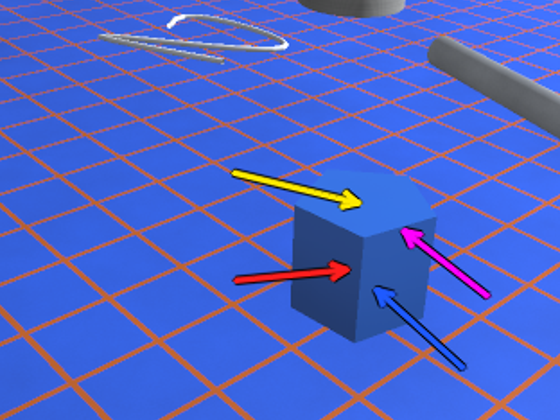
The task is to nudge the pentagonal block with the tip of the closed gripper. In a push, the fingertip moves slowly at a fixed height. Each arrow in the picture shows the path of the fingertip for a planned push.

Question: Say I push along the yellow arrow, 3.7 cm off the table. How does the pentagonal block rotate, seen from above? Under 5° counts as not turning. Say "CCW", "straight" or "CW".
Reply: CW
